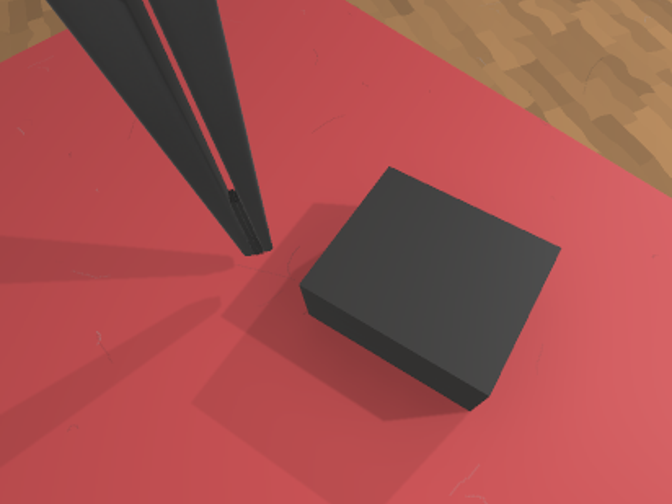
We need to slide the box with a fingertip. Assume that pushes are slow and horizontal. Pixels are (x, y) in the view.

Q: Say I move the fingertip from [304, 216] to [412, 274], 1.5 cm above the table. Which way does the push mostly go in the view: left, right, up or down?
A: right

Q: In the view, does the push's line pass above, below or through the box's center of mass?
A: Through it

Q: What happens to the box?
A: It slides along with almost no turn.
